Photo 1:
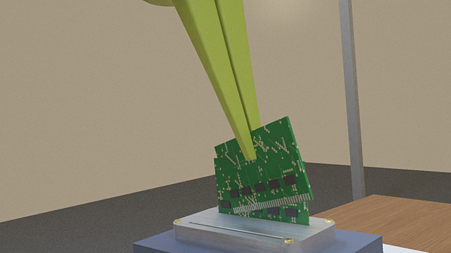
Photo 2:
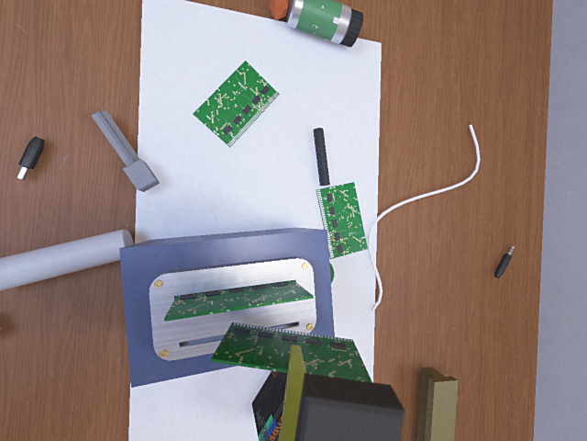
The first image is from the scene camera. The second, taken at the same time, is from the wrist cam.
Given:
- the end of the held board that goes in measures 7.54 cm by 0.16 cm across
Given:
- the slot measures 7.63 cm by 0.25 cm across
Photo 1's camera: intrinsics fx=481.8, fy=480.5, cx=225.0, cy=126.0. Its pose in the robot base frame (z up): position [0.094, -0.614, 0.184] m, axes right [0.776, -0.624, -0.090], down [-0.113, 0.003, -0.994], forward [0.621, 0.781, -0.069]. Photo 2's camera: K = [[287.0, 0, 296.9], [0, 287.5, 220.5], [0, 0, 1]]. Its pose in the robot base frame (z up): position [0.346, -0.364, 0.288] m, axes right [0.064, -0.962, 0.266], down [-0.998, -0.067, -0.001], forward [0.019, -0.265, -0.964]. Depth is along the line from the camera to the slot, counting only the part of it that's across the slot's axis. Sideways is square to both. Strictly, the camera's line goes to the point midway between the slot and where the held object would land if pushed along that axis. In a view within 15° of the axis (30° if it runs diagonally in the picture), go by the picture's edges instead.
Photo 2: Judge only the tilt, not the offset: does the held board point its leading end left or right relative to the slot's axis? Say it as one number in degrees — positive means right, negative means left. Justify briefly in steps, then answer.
Leading end at [292, 332]
10 mm back along its center line: [292, 339]
If it were straight, that would be at [296, 338]
The difference has a component of 4.3 px left
At about 1.74 px/mm, that's 4.3 / 1.74 = 2.5 mm
Its rear end leans asin(2.5 / 10) = 14° that way, so its leading end points right
Final answer: +14
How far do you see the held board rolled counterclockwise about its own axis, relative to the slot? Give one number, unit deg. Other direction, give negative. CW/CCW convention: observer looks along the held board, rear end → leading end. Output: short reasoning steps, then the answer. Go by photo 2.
Across its leading end, its midline runs from [234, 323] to [350, 340]
Matched to the slot, that would run from [234, 336] to [350, 327]
So it's rolled about 12° clockwise
Final answer: -12
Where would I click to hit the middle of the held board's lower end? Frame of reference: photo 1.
[269, 207]
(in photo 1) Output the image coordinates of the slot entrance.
[231, 229]
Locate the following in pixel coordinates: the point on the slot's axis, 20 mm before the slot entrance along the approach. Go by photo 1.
[228, 197]
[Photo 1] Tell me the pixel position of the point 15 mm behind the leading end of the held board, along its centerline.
[262, 182]
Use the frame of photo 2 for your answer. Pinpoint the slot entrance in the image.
[242, 334]
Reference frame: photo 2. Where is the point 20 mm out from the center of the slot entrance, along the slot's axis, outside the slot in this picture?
[244, 347]
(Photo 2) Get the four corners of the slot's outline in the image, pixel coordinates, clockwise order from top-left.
[180, 342], [297, 322], [297, 325], [180, 346]
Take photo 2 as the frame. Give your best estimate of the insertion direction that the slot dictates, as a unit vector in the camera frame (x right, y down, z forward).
[-0.27, 0.00, 0.96]
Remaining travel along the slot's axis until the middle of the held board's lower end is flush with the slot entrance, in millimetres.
16.2 mm
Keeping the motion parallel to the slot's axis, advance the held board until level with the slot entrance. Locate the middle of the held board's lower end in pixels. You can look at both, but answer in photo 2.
[286, 323]
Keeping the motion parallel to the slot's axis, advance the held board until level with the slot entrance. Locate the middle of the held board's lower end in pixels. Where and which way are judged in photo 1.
[271, 235]
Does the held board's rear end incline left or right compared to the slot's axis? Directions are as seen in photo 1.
Left
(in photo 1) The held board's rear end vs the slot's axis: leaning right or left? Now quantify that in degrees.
11° left
